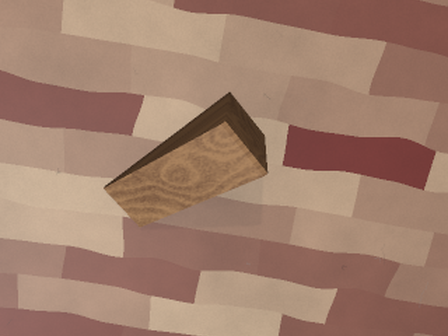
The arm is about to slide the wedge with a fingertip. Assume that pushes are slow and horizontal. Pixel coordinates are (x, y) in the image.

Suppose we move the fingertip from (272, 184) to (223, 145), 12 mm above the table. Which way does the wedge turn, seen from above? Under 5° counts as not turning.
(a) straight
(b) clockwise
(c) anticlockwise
c

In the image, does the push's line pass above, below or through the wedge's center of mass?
Above it

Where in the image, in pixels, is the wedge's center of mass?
(198, 159)

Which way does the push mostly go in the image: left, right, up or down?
left
